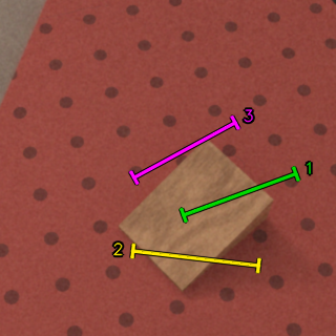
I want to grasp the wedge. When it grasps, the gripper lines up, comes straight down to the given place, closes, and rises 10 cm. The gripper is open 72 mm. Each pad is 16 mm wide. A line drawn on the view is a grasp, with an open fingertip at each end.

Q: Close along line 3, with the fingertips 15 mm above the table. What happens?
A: It slips out as the fingers close.
